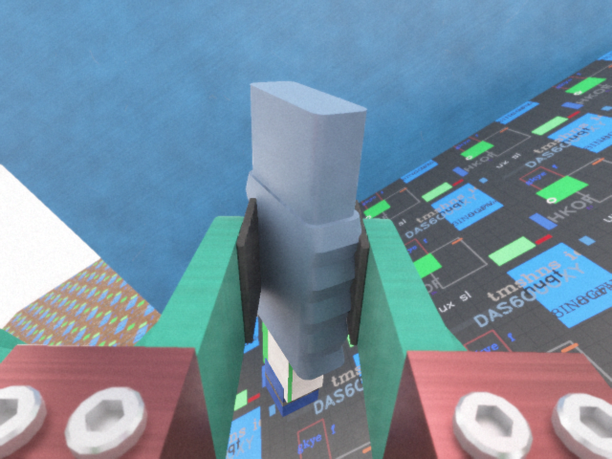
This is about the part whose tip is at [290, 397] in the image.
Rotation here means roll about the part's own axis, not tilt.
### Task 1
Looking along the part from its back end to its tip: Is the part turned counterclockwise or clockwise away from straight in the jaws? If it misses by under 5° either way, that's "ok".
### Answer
counterclockwise
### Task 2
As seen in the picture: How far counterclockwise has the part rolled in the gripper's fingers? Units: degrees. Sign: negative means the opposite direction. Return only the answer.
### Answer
29.9
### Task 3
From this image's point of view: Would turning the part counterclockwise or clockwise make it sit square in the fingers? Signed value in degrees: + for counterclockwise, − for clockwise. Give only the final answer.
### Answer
-29.9
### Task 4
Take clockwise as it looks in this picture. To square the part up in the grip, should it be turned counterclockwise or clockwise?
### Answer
clockwise
